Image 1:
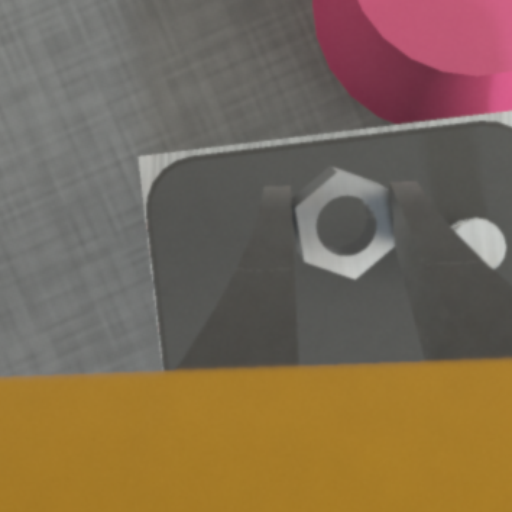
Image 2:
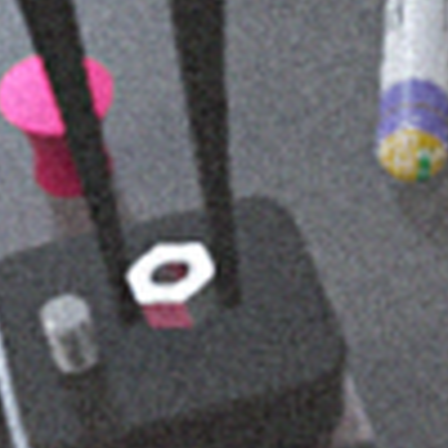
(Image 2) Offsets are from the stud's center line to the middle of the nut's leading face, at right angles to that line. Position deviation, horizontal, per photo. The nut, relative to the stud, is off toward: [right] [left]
Right
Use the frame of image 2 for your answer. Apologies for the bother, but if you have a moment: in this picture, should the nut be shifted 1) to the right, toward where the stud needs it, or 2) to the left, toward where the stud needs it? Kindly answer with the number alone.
2
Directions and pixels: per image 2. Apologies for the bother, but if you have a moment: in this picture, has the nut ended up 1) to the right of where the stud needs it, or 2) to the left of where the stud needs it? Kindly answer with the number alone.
1
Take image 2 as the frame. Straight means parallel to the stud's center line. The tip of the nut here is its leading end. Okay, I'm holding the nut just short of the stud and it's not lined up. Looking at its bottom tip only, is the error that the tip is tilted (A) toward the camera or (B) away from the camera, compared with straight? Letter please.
A
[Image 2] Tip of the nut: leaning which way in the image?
Right
